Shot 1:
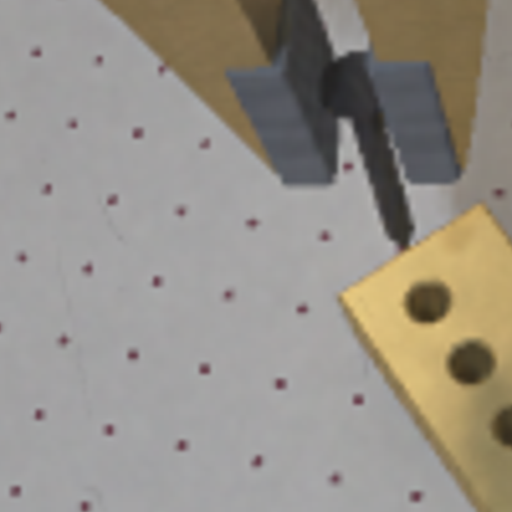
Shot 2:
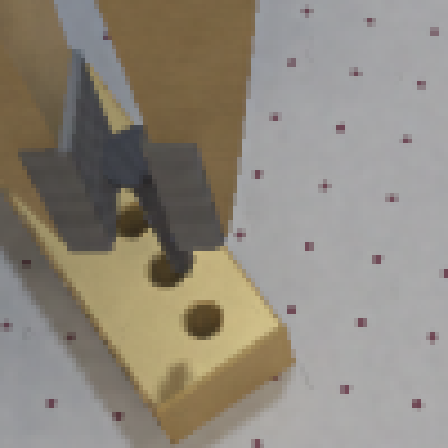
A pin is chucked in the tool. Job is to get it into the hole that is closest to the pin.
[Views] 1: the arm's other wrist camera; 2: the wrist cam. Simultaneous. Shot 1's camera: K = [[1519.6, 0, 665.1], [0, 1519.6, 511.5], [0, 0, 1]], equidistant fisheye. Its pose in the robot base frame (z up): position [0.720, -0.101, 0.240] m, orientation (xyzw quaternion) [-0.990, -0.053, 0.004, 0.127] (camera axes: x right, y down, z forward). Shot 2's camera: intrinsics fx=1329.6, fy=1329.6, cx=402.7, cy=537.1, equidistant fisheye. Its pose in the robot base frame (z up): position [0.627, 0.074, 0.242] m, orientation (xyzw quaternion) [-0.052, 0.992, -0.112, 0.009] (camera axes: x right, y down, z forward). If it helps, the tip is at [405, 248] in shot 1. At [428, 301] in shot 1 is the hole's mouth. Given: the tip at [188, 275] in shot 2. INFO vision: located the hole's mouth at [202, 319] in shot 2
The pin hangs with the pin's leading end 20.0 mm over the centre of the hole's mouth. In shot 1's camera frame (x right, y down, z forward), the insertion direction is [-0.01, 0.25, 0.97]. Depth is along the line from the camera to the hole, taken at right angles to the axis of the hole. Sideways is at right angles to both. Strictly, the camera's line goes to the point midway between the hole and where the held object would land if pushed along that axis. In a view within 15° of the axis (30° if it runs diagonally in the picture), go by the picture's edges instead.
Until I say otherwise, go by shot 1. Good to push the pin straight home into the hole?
Yes. It's lined up and straight, so guide it straight in.
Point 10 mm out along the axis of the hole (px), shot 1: [418, 276]
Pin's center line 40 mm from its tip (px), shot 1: [362, 103]
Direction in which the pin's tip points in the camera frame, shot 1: [-0.02, 0.29, 0.96]
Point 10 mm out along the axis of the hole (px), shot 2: [194, 297]
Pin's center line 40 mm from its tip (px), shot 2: [140, 170]
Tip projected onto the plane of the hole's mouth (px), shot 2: [205, 319]
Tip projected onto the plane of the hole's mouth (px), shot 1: [424, 300]
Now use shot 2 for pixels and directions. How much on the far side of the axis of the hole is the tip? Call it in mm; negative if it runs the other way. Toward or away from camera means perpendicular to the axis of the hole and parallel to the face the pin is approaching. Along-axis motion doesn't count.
-0.3
